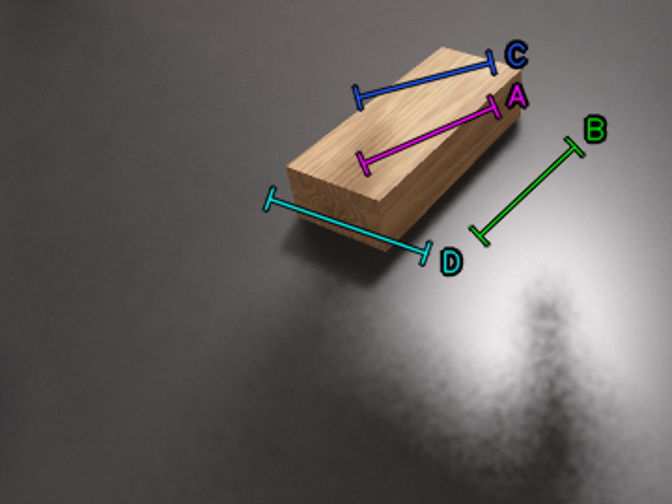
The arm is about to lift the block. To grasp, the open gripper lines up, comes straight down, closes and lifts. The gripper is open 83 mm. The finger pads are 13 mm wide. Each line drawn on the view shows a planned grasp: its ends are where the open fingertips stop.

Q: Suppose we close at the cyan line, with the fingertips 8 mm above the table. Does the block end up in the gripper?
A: Yes
